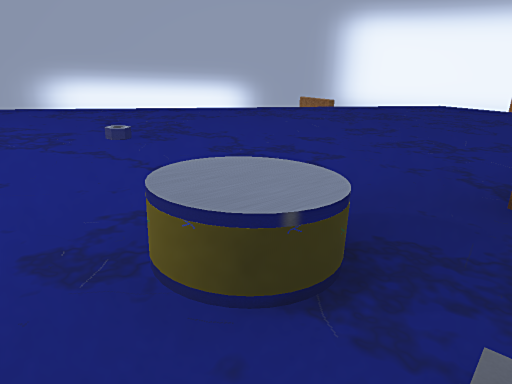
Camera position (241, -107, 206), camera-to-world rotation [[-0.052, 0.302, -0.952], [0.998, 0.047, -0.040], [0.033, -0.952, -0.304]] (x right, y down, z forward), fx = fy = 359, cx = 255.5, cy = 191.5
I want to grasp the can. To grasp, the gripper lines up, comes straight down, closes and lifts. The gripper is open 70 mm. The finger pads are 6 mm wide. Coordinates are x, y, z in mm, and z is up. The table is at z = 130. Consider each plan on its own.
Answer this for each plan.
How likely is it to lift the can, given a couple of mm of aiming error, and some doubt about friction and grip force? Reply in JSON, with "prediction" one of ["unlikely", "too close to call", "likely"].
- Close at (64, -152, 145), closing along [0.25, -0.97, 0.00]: {"prediction": "unlikely"}
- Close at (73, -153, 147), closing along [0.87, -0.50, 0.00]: {"prediction": "unlikely"}
